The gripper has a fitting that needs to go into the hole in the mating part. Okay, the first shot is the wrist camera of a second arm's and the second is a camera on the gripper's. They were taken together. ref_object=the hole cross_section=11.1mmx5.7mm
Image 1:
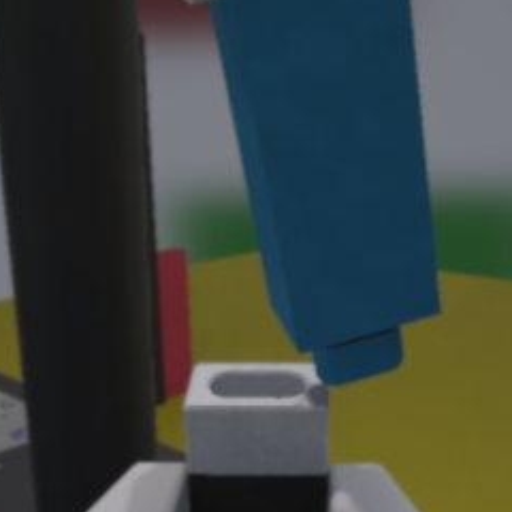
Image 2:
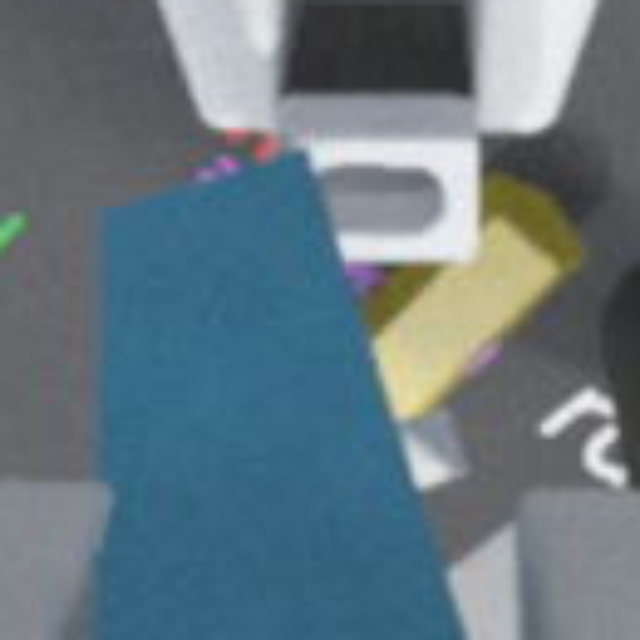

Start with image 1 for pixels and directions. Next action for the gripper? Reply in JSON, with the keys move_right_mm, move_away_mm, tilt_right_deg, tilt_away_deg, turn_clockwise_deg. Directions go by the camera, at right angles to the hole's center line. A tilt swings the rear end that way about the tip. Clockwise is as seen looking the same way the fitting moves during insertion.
{"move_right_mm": -11.5, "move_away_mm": -0.9, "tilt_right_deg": 9, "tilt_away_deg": 4, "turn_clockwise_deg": 16}
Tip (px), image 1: (360, 368)
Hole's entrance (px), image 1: (258, 383)
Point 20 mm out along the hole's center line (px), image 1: (254, 213)
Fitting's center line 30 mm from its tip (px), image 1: (320, 105)
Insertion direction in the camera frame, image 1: [0.01, 0.93, 0.36]
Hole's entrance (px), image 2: (375, 199)
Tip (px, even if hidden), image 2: (224, 215)
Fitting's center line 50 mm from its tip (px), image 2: (285, 587)
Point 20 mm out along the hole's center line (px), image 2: (369, 326)
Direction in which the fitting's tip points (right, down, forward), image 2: [-0.13, -0.28, 0.95]
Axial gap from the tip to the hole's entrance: 2 mm
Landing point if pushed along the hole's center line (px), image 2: (226, 206)
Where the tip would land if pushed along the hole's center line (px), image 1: (359, 381)
